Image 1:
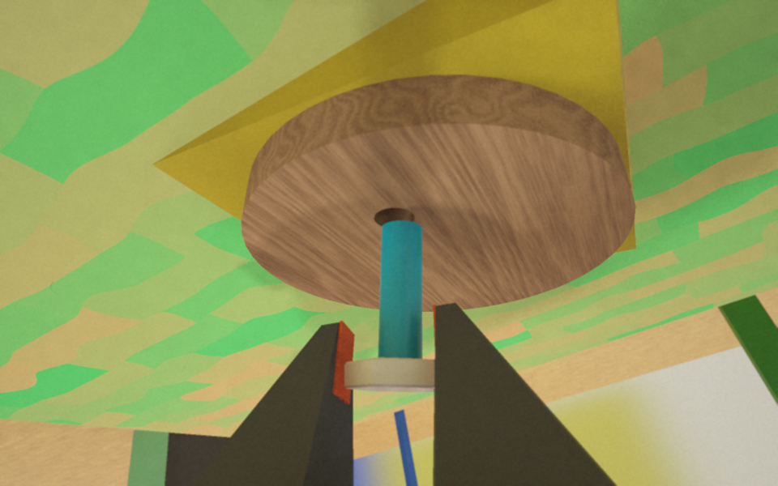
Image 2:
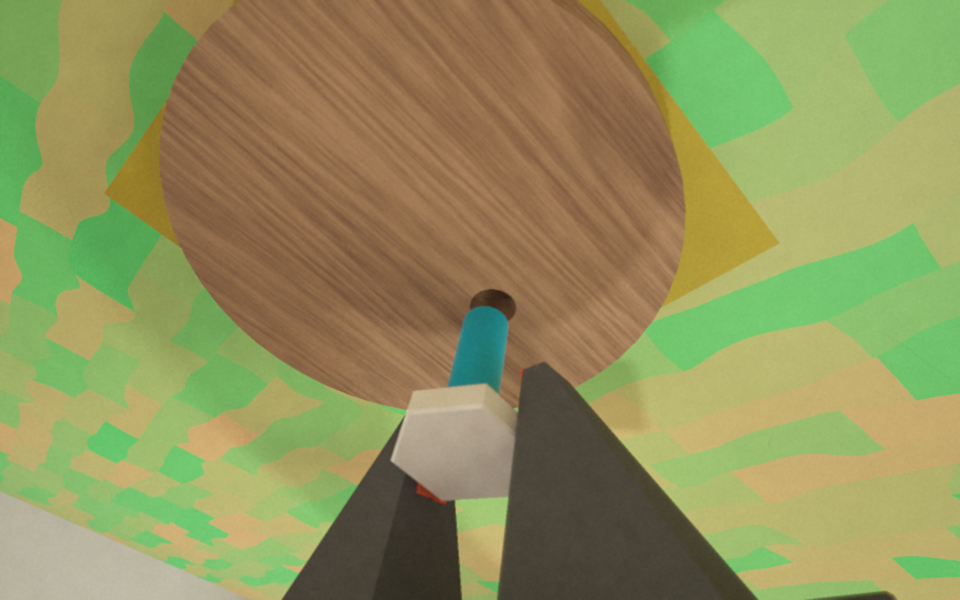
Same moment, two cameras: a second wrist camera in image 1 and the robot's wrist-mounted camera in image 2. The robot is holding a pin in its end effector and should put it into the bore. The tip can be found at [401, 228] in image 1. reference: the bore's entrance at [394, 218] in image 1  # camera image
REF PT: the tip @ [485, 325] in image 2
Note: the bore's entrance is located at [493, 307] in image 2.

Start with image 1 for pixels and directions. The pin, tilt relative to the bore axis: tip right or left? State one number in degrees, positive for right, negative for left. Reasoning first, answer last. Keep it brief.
Tip at [401, 228]
30 mm back along its center line: [400, 348]
If it were straight, that would be at [403, 345]
The difference has a component of 3.2 px left
At about 4.39 px/mm, that's 3.2 / 4.39 = 0.7 mm
Its tail end leans asin(0.7 / 30) = 1° that way, so its tip points right
Answer: 1
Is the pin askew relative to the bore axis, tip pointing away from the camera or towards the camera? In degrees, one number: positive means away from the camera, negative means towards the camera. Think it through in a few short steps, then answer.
If it were straight, the pin would be seen about 61° from end-on
It's seen about 68° from end-on
Its tail end leans 68 - 61 = 7° away from the camera, so its tip points towards the camera
Answer: -7
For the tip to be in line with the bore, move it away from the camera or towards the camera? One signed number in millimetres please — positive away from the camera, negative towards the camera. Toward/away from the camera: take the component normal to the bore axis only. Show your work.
Image 1: tip at [401, 228], bore at [394, 218]
Image 2: tip at [485, 325], bore at [493, 307]
Let g be the gap along the axis, d the offset away from image 1's camera, and s the offset to the right in image 1
s ≈ 1.9 mm
In image 1 it looks 2.6 mm out along the axis: 0.86 g + 0.51 d = 2.6
In image 2 it looks 4.3 mm out along the axis: 0.65 g - 0.7 d + 0.29 s = 4.3
Solving: g = 4.0 mm, d = -1.6 mm
Answer: 1.6
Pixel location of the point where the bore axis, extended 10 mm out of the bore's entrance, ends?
[394, 252]
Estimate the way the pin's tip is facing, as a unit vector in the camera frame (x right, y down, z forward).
[0.02, -0.94, 0.35]
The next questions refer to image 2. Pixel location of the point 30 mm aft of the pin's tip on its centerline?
[467, 419]
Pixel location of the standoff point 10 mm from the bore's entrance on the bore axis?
[489, 337]
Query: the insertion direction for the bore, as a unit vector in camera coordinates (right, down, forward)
[0.10, -0.64, 0.76]
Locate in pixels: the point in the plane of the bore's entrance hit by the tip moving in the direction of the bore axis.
[487, 313]
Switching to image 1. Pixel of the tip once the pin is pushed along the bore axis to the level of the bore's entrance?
[401, 215]
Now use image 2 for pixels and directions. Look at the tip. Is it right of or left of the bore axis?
left
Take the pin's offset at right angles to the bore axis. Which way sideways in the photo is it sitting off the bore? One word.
left
